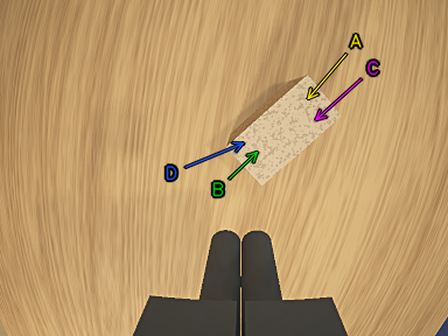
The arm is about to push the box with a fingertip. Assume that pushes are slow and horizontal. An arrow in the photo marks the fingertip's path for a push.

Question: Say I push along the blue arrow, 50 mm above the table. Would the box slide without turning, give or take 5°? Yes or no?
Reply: Yes
